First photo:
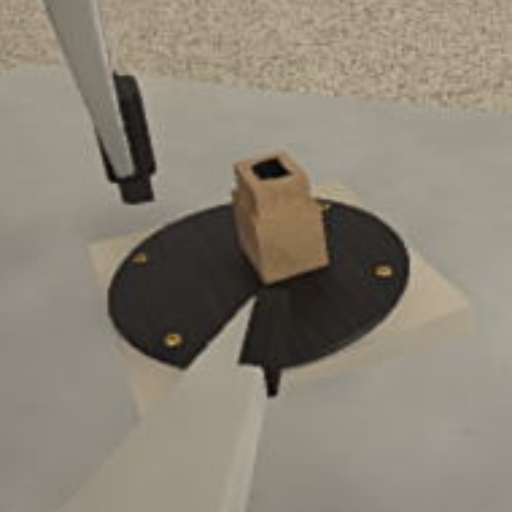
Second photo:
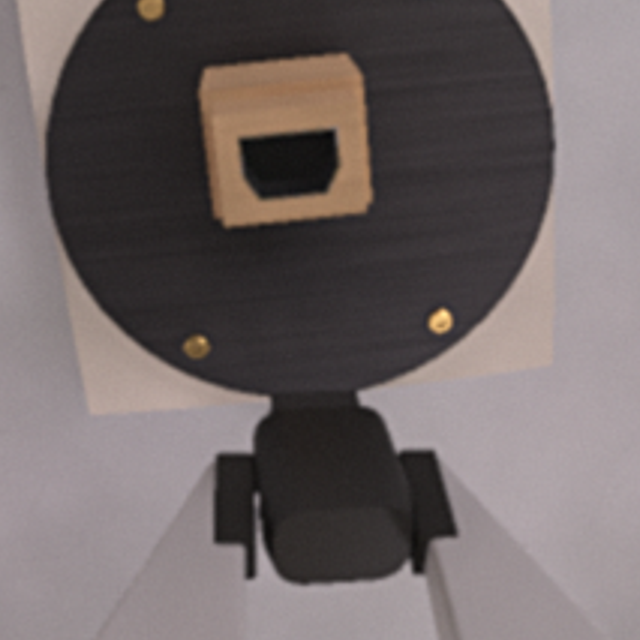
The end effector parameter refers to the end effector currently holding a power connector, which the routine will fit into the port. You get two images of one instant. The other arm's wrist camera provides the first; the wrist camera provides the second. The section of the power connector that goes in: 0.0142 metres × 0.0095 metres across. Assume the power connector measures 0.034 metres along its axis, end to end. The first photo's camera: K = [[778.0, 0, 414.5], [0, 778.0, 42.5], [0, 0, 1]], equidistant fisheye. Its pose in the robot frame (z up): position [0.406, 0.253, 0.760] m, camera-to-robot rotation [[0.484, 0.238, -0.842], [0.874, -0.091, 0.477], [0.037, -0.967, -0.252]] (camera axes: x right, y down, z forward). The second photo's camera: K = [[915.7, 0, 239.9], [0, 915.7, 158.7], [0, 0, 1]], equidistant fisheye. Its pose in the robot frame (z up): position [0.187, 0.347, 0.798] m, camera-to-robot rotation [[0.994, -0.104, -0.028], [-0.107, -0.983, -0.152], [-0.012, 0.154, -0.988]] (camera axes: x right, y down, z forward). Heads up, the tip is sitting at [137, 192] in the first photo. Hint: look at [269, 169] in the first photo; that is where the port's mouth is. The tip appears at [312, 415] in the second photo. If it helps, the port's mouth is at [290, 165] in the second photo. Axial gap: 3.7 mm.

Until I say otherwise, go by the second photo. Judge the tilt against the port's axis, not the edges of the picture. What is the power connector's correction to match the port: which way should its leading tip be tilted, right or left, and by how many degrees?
Right, 3 degrees
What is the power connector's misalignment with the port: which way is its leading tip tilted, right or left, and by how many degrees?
Left, 3 degrees
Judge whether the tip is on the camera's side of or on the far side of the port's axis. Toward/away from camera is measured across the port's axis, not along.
far side
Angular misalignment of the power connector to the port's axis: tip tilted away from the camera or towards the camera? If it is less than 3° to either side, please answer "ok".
ok
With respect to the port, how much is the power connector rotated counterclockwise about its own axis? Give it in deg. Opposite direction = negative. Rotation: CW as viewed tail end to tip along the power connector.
-6
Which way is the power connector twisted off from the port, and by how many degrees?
Clockwise, 6°
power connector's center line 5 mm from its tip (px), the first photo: [133, 178]
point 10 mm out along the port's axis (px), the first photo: [264, 141]
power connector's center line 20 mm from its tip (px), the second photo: [328, 485]
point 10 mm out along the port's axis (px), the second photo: [294, 184]
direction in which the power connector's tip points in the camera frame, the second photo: [-0.05, -0.28, 0.96]
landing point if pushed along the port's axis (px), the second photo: [310, 403]
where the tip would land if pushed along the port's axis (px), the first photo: [139, 203]
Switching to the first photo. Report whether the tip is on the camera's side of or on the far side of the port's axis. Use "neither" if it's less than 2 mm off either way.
camera's side
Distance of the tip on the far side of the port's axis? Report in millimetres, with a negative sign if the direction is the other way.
-6.9
